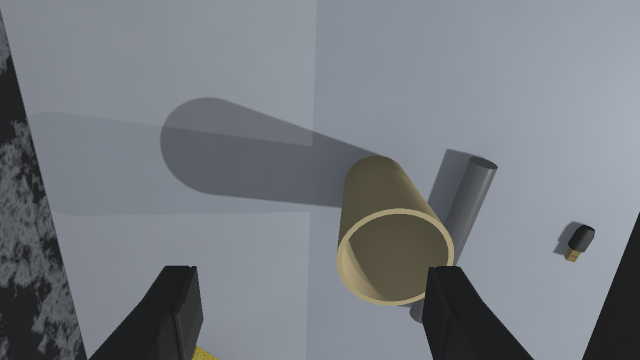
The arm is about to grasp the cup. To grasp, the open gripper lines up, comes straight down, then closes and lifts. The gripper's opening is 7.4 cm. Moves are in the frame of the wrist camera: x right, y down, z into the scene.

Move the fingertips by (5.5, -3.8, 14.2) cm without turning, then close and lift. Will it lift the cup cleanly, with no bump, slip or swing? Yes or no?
No

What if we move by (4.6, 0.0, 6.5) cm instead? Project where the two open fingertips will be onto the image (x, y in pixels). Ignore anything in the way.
(333, 259) and (490, 259)

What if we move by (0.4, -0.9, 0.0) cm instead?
(212, 266) and (436, 267)

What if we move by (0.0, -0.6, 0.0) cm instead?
(200, 274) and (424, 274)

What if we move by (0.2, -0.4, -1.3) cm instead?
(194, 290) and (439, 290)

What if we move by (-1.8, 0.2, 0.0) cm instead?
(146, 298) and (371, 298)

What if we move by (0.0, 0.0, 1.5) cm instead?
(211, 282) and (415, 283)

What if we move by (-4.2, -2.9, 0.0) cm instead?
(73, 203) and (298, 204)
